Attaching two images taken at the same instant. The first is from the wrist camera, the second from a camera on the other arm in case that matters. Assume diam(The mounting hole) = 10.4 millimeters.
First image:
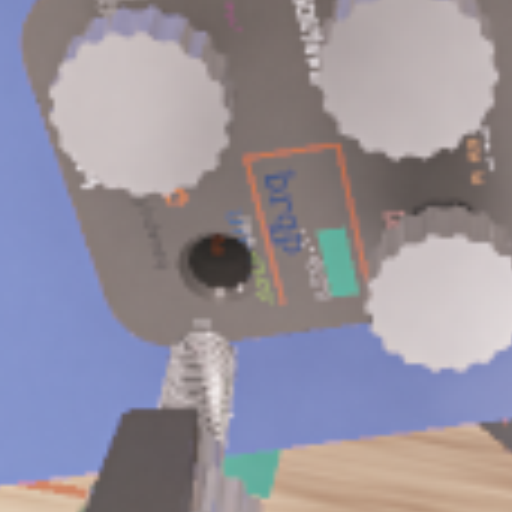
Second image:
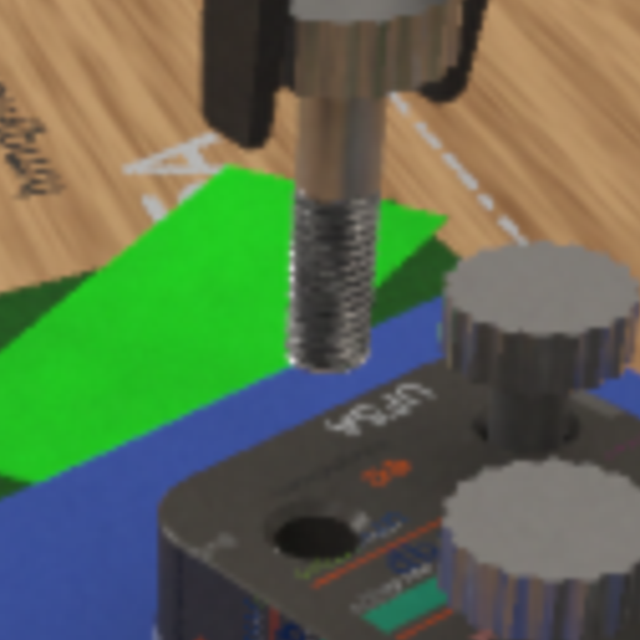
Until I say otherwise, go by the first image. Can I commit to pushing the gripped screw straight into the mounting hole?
Yes. It's lined up and straight, so guide it straight in.
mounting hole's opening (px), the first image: (220, 267)
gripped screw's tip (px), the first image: (203, 356)
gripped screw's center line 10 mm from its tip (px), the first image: (196, 397)
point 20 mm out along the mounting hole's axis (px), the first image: (207, 338)
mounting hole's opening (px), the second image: (317, 529)
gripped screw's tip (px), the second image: (326, 354)
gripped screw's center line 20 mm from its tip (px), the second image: (336, 200)
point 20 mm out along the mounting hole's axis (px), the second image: (324, 389)
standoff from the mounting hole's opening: 24.7 mm
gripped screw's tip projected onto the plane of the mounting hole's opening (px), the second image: (317, 529)
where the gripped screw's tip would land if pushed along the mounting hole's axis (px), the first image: (220, 267)
